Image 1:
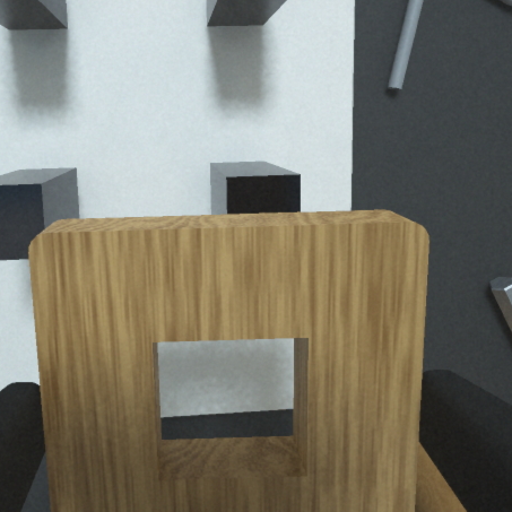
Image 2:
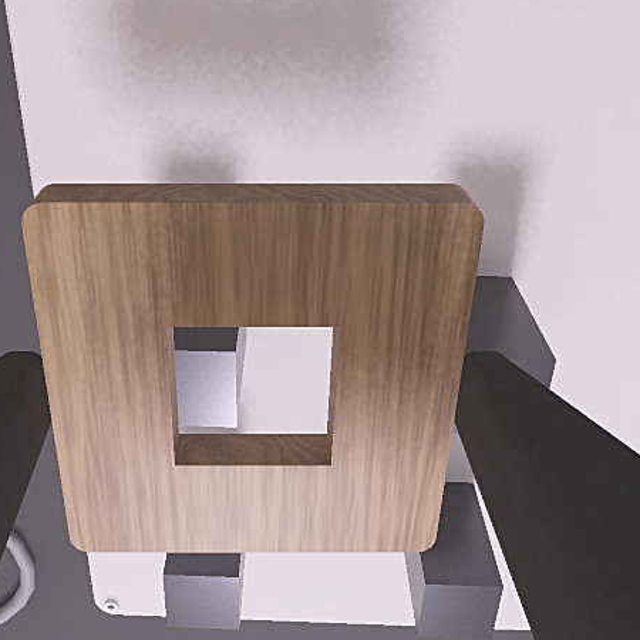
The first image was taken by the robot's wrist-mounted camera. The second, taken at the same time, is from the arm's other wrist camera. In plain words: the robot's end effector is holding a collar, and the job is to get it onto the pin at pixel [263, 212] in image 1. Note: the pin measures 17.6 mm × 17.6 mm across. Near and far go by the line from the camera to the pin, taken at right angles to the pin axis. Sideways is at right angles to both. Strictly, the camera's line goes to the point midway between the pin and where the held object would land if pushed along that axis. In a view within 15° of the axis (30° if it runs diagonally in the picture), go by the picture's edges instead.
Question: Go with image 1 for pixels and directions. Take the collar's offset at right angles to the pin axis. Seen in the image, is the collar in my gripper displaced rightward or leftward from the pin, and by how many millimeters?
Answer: Leftward, 21.8 mm

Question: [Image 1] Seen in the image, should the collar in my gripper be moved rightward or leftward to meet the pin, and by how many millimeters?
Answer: Rightward, 21.8 mm

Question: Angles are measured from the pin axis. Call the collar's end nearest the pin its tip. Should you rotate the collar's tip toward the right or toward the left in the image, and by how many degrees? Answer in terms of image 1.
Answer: Toward the left, 3°

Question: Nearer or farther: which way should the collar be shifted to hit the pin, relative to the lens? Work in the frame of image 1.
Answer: Nearer

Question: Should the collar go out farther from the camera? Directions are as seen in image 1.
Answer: No
